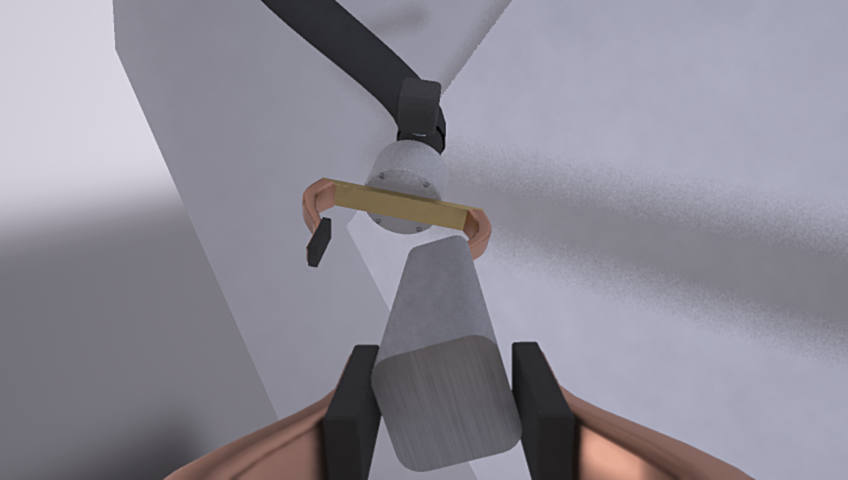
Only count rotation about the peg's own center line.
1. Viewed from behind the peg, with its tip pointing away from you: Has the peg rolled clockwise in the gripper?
no
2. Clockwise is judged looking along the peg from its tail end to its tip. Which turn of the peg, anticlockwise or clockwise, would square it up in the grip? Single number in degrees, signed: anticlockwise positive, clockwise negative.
-15
